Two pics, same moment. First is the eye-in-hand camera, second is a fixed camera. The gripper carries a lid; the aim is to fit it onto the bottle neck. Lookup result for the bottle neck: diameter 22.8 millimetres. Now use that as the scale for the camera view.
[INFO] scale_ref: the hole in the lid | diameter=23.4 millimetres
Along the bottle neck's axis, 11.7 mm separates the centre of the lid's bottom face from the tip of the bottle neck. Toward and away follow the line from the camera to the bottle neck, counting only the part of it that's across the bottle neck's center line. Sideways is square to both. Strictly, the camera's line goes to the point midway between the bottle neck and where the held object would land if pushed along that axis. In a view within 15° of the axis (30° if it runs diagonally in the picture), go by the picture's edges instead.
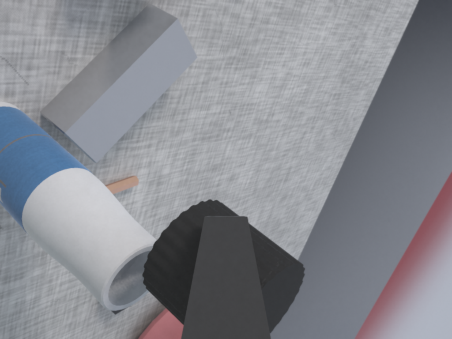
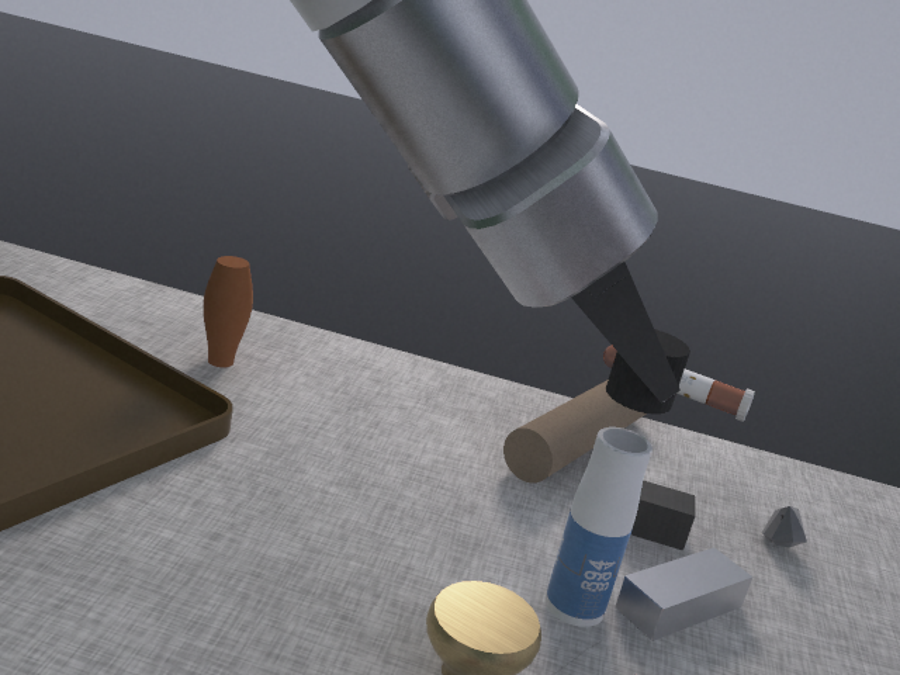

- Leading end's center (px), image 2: (638, 397)
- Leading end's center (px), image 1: (186, 246)
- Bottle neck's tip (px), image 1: (136, 278)
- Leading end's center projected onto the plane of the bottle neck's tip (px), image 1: (157, 221)
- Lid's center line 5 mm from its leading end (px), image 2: (641, 387)
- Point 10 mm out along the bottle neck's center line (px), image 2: (631, 419)
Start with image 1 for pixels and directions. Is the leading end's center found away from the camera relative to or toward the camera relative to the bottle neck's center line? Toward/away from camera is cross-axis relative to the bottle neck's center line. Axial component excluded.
Toward
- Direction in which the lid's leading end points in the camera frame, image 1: [-0.71, -0.51, 0.49]
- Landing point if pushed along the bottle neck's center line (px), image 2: (631, 421)
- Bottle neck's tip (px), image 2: (625, 440)
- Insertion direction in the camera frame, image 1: [-0.70, -0.50, 0.50]
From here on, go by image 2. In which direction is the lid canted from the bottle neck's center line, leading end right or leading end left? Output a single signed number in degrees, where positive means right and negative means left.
-0.8
